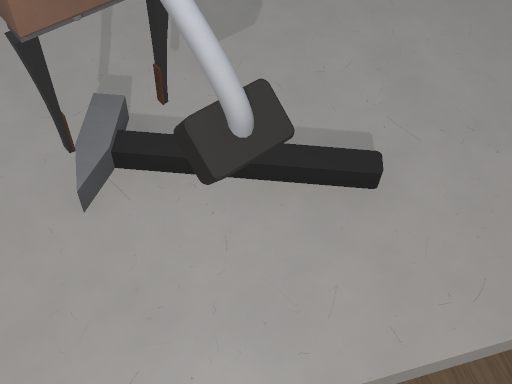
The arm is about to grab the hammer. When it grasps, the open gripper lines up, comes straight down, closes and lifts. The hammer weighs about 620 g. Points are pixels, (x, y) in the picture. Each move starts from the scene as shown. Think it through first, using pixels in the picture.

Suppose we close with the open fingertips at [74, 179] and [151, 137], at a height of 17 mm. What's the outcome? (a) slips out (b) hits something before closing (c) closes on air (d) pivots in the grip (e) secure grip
Way in: a finger hits the hammer at [151, 132].
Answer: b

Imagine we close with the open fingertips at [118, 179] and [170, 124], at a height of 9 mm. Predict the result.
Way in: clear.
The fingers overlap it by 12 mm from their tips.
Width at the pads: 31 mm
Once gripped, the pads press on it about 25° from head-on.
Weight: about 620 g
Center of mass: [117, 143], 24 mm horizontally from the middle of where it's gripped
That's more twist than the pads can resist.
Answer: It swings in the fingers, since they grip too far from its center of mass.

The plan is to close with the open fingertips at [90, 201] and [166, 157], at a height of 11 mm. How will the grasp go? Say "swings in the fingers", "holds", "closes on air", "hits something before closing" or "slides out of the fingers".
Way in: a finger hits the hammer at [79, 188].
Answer: hits something before closing

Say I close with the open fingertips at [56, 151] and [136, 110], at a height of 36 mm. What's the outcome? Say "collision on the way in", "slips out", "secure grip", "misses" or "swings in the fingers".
Way in: clear.
Between the pads: nothing. They close 8 mm short of it.
Answer: misses
